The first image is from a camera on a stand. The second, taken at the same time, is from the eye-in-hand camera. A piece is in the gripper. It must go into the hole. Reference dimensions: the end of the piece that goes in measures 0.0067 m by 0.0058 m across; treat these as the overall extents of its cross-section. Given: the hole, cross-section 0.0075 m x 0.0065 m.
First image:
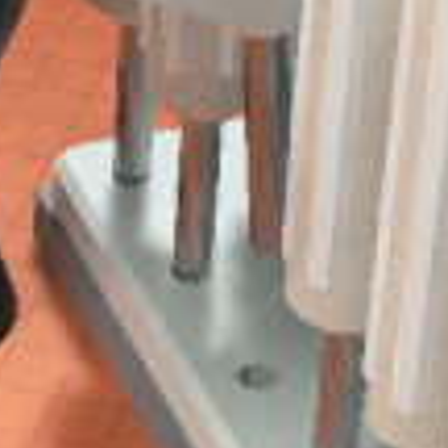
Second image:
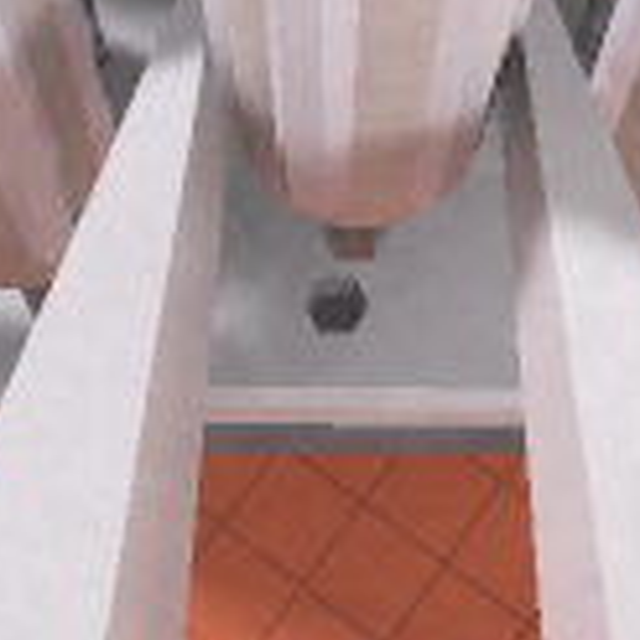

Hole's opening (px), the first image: (258, 376)
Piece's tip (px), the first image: (271, 246)
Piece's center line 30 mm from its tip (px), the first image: (266, 77)
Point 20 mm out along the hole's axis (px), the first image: (267, 270)
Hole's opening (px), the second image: (336, 304)
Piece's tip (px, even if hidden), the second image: (354, 233)
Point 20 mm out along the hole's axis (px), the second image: (338, 248)
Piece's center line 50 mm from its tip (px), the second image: (363, 82)
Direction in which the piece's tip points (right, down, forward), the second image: [-0.02, 0.33, 0.94]
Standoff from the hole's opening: 25 mm
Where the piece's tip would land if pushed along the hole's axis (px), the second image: (349, 307)
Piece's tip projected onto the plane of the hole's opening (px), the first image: (259, 382)
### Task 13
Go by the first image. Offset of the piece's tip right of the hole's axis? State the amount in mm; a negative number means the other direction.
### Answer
0
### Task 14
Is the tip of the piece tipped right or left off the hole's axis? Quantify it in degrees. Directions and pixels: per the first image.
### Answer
Right, 5.3 degrees
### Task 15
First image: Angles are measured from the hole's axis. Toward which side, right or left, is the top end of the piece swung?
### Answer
left
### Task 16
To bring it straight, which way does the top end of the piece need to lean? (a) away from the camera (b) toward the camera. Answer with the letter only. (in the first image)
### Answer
a
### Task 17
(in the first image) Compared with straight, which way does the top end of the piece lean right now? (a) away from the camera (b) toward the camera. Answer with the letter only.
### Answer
b
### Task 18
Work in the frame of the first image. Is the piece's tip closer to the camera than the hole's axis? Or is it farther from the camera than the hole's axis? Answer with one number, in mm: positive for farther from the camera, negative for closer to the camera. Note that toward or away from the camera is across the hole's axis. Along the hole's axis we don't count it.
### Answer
-2
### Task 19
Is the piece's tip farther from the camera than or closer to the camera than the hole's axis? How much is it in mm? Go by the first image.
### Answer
Closer, 2 mm
